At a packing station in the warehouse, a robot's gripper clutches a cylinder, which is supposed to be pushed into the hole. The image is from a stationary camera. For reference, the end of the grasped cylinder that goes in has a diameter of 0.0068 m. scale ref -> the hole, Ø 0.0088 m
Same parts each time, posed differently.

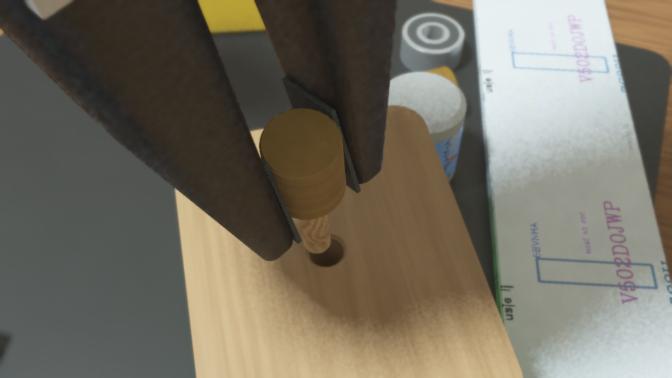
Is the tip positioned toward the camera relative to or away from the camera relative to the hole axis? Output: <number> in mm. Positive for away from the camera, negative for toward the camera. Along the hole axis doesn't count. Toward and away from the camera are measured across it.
1.8

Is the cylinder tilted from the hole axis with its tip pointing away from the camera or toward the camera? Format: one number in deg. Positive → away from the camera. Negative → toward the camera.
12
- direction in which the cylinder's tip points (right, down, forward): [0.05, 0.46, 0.88]

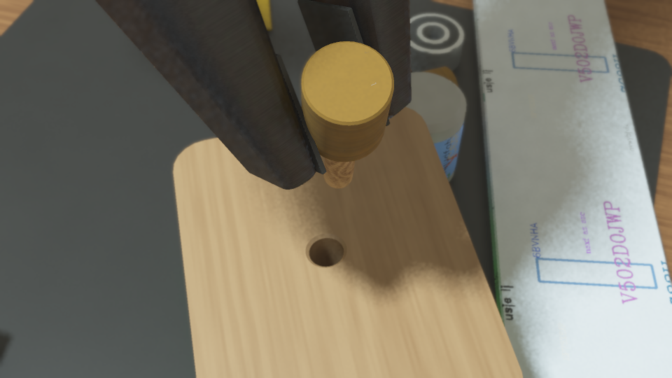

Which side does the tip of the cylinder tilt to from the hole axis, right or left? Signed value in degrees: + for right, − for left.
-3

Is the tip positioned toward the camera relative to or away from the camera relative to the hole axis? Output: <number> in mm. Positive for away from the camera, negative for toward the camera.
5.1

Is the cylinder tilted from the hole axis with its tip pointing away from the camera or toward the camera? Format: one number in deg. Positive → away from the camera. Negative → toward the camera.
20
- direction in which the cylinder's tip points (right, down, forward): [-0.03, 0.33, 0.94]

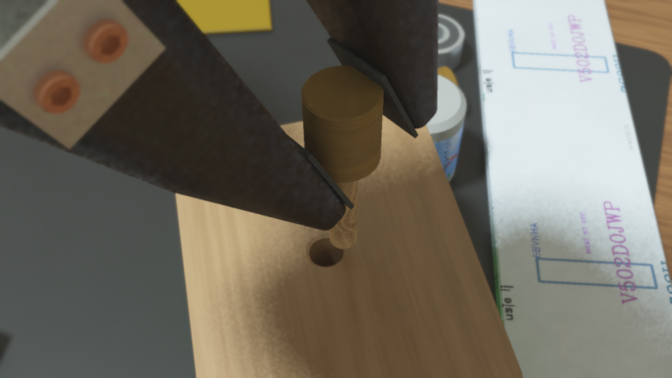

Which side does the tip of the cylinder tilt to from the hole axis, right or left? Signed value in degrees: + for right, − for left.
-3

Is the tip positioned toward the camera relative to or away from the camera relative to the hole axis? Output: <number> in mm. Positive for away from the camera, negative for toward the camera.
0.1

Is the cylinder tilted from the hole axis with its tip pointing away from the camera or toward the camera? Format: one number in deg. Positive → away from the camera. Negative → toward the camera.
-1
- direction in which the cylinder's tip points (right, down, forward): [0.01, 0.66, 0.75]
